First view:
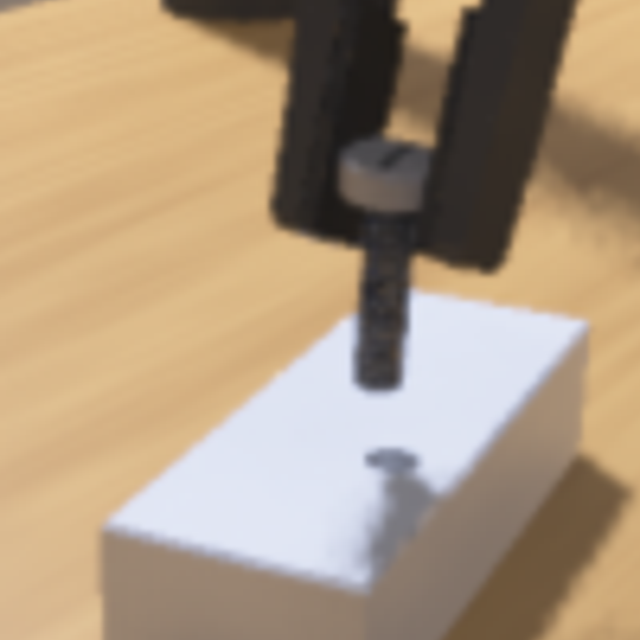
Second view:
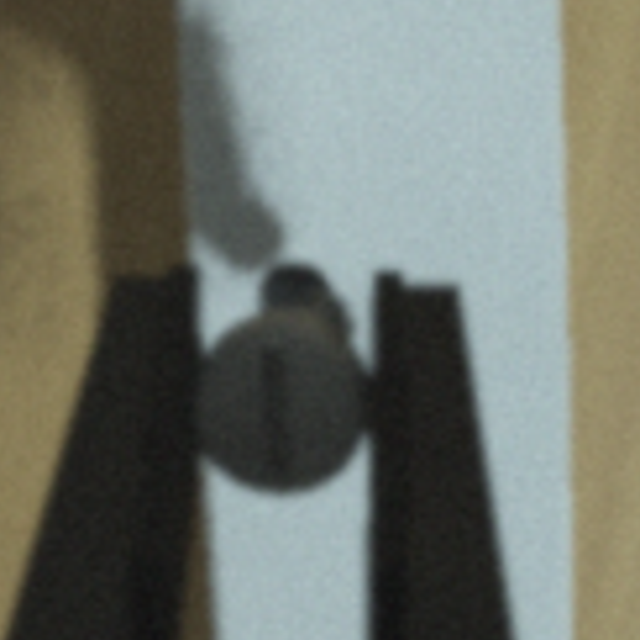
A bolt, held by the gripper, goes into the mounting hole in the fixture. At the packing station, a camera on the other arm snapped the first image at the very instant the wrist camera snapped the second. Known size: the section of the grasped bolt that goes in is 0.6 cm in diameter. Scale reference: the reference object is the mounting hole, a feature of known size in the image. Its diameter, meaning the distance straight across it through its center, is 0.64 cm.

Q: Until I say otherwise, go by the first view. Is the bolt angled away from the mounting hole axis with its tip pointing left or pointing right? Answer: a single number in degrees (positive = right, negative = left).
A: -2.5
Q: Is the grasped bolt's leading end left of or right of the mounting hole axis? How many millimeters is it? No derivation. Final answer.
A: Left, 2.1 mm
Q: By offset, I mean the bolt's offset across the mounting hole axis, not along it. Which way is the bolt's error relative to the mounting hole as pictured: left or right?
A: Left
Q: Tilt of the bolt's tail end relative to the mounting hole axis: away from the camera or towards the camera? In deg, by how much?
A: Towards, 5.1°
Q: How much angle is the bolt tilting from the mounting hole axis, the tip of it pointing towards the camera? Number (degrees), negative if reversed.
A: -5.1
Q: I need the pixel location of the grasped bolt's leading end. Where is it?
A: [377, 382]
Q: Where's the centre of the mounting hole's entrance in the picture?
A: [392, 460]
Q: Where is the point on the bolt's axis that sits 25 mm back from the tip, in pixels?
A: [394, 174]
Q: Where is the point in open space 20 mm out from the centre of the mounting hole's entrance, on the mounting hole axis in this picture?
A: [399, 294]
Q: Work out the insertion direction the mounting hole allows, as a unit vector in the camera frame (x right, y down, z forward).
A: [0.01, 0.92, 0.38]
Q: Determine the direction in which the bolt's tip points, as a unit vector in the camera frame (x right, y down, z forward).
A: [-0.02, 0.88, 0.47]
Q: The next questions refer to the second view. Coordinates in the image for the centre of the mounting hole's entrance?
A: [294, 299]
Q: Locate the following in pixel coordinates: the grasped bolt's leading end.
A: [319, 325]
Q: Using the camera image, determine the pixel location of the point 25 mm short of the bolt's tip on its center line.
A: [281, 403]
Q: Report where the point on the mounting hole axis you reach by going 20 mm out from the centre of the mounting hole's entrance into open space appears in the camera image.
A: [285, 368]
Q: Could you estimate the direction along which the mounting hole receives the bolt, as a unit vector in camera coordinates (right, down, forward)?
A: [0.01, -0.08, 1.00]
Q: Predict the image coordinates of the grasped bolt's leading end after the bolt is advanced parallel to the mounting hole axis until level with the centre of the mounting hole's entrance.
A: [321, 296]
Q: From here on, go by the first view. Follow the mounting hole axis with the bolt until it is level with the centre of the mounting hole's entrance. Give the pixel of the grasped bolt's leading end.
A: [374, 457]
